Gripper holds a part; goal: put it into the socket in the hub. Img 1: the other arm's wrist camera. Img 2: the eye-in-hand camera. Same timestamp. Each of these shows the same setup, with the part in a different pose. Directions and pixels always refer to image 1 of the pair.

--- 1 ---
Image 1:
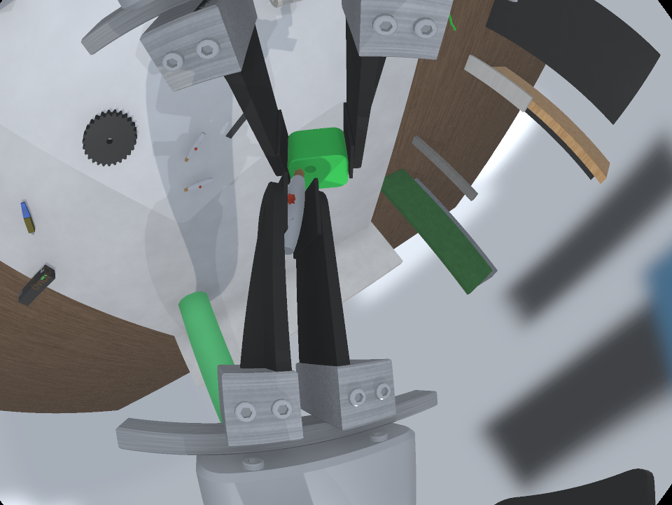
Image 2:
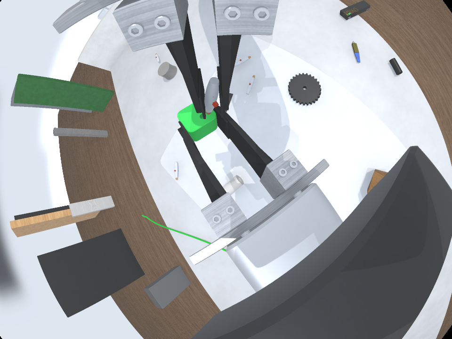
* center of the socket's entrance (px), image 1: (310, 169)
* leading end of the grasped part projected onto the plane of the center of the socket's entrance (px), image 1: (299, 170)

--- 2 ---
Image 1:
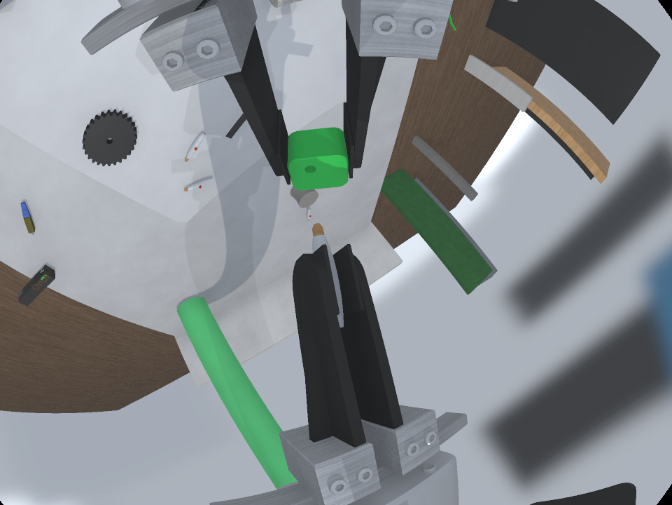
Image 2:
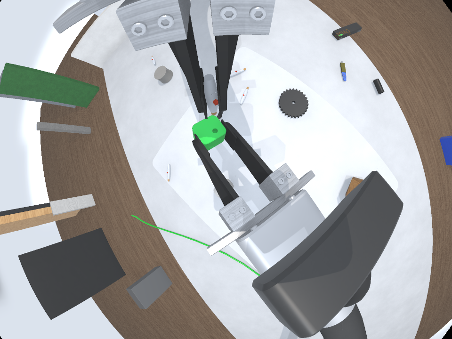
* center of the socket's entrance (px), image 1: (310, 169)
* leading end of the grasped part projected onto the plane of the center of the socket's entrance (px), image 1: (313, 172)

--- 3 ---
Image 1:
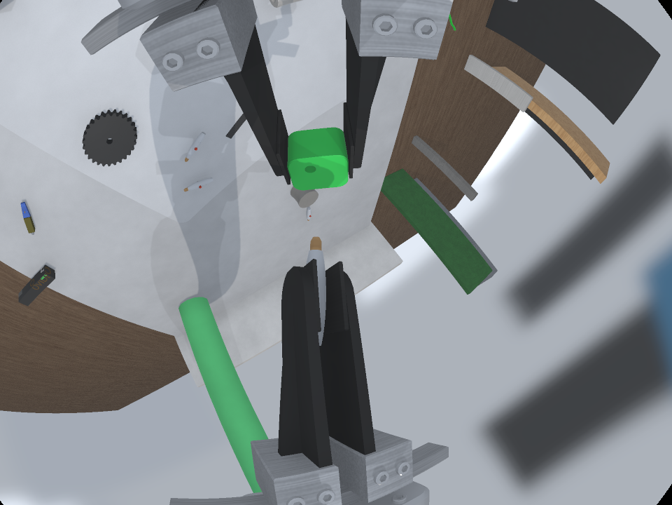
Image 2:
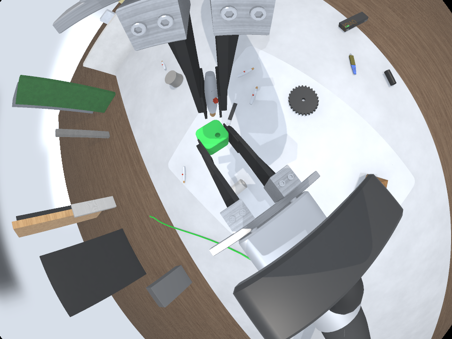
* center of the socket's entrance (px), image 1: (310, 169)
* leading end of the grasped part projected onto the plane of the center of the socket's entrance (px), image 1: (312, 172)
